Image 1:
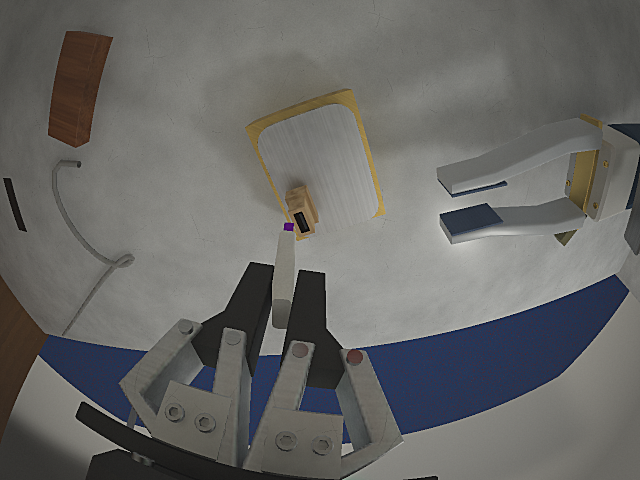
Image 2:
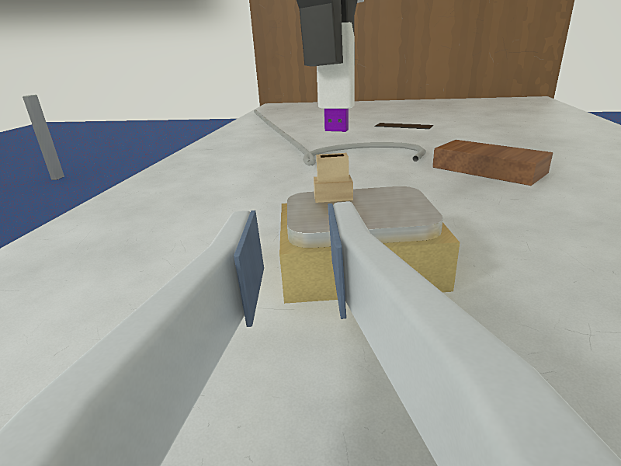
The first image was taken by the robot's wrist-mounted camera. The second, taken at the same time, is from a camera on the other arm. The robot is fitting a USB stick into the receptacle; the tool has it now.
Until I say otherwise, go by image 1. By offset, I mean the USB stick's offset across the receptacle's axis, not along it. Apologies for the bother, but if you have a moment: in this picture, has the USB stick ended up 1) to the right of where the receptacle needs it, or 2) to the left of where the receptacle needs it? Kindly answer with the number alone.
2
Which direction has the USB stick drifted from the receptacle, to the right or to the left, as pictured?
It has drifted to the left.
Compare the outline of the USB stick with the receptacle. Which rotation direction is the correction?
Counterclockwise
